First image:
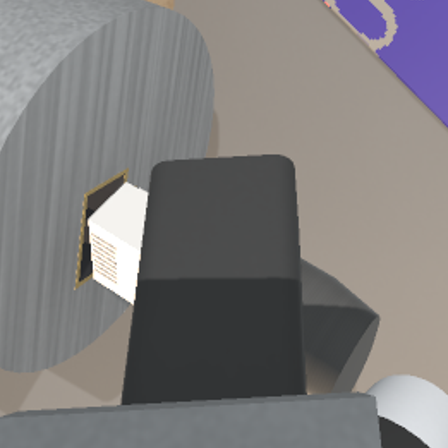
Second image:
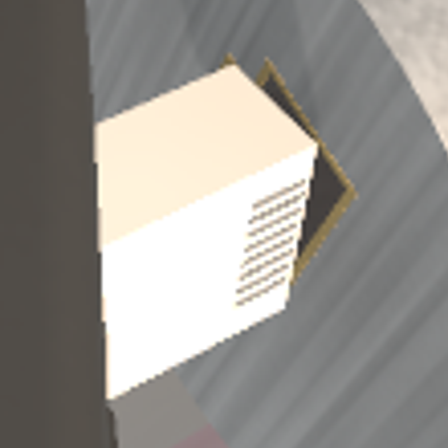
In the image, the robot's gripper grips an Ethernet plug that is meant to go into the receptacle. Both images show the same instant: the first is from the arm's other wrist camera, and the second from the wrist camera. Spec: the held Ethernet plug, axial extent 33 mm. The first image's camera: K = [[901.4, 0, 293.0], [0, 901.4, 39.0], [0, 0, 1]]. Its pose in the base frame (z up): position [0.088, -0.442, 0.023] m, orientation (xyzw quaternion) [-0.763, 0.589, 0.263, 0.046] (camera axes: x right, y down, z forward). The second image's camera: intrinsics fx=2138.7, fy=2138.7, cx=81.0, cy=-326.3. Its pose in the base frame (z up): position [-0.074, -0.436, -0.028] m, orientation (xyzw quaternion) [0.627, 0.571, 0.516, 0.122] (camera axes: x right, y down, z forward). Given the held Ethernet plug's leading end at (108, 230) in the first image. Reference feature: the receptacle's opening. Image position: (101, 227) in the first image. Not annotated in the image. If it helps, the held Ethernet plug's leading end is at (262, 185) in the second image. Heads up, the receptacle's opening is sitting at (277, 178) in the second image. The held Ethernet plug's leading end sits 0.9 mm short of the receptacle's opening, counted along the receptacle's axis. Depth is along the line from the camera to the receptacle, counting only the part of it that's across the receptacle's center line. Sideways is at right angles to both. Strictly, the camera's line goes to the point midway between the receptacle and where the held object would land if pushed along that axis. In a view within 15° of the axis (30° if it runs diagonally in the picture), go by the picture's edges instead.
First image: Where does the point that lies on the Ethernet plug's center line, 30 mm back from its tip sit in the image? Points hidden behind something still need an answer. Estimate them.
(327, 365)

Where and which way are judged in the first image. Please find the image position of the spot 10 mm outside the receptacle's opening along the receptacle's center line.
(171, 261)

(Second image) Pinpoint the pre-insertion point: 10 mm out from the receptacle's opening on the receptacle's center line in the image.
(116, 263)

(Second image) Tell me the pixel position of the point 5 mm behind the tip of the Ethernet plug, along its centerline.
(186, 221)

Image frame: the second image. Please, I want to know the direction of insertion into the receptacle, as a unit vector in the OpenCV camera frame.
[0.84, -0.32, 0.44]

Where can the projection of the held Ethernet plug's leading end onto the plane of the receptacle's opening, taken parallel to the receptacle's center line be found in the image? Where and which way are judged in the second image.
(276, 177)

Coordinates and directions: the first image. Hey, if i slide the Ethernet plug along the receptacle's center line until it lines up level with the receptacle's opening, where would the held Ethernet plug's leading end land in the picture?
(102, 227)

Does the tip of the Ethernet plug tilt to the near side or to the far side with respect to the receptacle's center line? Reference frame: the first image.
Near side

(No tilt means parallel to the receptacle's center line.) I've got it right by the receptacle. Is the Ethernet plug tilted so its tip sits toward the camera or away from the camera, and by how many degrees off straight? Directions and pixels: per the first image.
Tip toward the camera, 4°

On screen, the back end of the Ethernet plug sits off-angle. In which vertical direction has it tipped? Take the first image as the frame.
Down

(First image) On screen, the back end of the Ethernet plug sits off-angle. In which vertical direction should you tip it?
Up

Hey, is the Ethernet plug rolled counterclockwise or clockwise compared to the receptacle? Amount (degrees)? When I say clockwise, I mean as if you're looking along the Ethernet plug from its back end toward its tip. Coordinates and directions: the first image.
Counterclockwise, 21°

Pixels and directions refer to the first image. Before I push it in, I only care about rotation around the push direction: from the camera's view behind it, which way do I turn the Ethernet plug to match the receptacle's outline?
Clockwise
